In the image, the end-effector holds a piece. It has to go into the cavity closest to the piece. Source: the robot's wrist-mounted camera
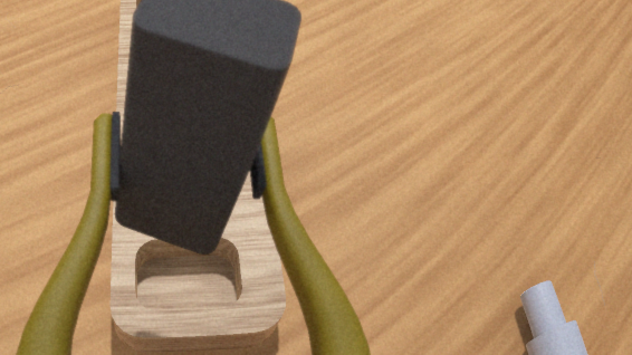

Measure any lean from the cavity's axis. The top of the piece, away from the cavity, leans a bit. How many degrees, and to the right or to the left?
7° to the right
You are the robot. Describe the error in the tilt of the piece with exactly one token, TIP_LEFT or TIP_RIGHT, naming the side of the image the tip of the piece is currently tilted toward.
TIP_LEFT
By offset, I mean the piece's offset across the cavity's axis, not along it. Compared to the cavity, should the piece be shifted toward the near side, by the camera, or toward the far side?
Toward the far side, 5 mm.
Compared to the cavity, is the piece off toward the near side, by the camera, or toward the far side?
Toward the near side, 5 mm.
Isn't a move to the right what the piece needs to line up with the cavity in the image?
Yes
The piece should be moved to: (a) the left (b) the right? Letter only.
b
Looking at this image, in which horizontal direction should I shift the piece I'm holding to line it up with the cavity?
To the right.
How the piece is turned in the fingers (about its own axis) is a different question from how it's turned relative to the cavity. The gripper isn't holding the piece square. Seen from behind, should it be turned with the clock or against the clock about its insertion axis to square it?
It should be turned against the clock.
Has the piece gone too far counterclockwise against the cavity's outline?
No
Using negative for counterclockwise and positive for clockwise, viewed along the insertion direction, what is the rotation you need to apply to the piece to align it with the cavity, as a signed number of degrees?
-21°
